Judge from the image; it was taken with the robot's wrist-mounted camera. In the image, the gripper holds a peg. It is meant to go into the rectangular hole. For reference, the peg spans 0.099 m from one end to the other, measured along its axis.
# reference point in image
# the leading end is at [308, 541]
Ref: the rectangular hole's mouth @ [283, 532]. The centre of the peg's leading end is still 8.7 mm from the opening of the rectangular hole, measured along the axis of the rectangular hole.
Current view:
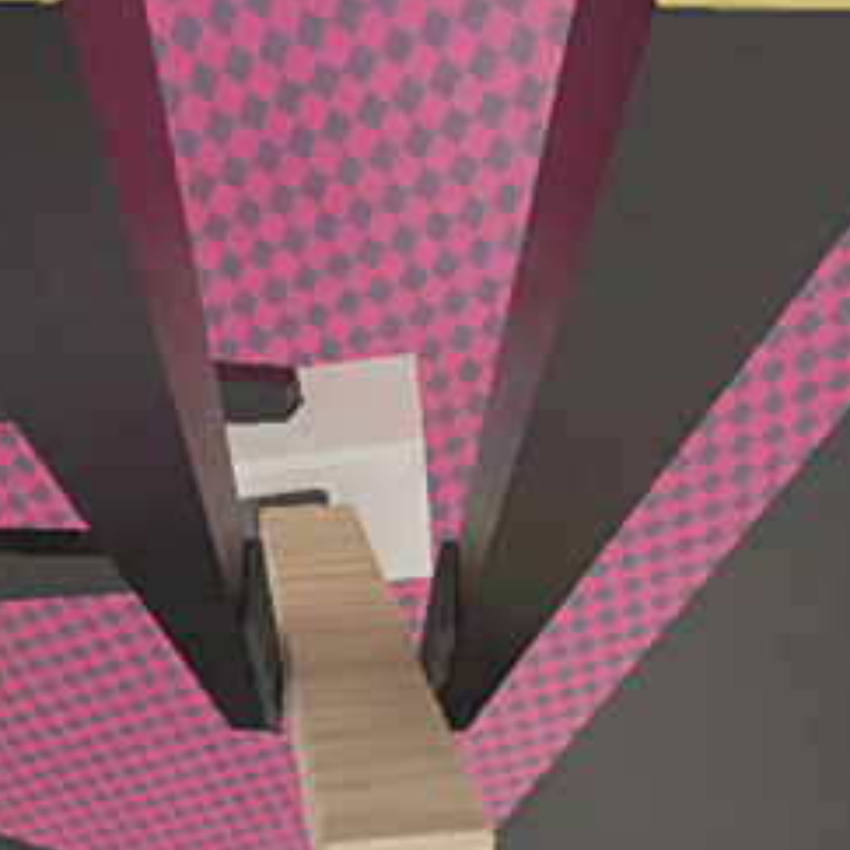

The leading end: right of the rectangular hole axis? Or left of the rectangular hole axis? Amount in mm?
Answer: right, 5.1 mm
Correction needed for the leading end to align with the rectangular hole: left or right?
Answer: left
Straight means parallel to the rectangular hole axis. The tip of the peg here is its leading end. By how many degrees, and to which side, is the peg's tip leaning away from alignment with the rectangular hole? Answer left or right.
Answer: 8 degrees, left
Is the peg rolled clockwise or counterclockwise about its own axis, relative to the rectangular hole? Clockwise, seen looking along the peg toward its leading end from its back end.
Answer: clockwise
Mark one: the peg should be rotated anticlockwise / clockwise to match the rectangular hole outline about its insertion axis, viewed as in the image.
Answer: anticlockwise
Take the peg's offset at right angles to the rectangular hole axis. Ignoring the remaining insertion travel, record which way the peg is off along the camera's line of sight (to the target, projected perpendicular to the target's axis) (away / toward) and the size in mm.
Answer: Toward, 3.1 mm
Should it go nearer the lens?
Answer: No
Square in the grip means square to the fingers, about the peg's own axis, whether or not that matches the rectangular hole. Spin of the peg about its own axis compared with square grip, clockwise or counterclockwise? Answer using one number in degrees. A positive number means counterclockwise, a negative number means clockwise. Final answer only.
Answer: 0
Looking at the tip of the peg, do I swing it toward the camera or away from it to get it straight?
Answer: Toward
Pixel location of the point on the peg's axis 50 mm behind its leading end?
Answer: [345, 667]
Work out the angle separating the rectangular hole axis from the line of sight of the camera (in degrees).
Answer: 25°
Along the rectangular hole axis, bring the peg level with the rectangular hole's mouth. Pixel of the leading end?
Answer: [311, 521]
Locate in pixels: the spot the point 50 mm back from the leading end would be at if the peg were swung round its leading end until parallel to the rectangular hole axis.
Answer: [292, 688]
